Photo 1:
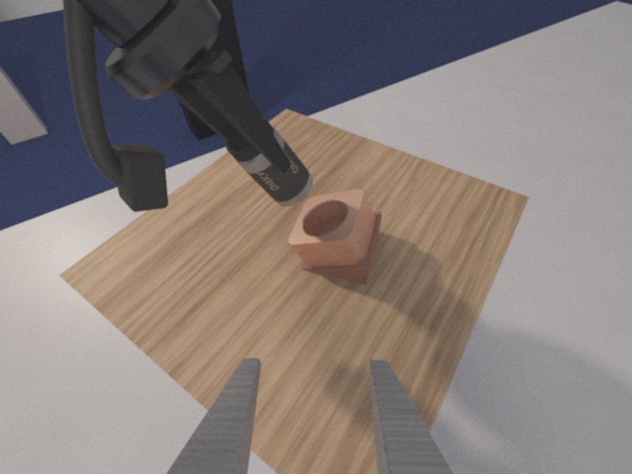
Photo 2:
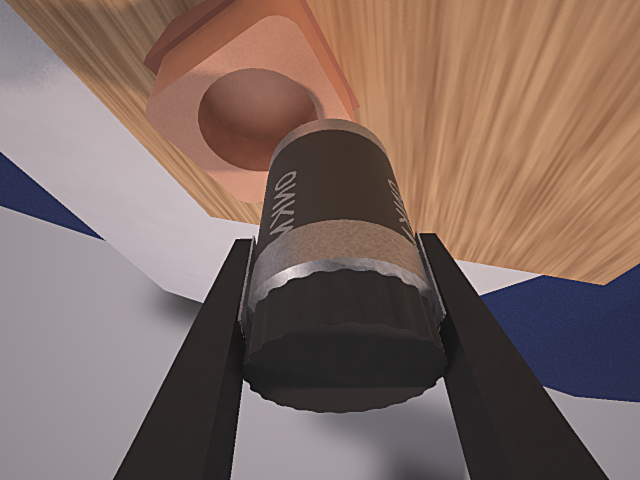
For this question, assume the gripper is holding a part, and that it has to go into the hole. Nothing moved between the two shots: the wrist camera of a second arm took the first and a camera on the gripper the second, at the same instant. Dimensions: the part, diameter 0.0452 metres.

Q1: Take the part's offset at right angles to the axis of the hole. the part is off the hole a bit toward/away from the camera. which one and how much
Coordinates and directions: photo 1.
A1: away, 24.1 mm
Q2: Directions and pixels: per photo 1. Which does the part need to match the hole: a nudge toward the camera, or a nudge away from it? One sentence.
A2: It needs a nudge toward the camera.
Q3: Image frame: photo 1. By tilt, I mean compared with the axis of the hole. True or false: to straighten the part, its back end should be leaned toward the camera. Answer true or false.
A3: false
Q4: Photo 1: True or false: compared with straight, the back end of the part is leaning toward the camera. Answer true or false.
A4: true
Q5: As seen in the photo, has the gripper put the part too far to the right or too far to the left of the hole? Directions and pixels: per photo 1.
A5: It has put it too far to the left.
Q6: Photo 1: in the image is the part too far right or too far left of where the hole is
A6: too far left
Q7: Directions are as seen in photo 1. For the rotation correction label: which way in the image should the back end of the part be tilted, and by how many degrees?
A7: Right, 6.8°
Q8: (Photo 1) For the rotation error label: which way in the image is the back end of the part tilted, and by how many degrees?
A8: Left, 6.8°
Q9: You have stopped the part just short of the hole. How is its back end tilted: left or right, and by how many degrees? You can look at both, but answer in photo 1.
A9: Left, 6.8°
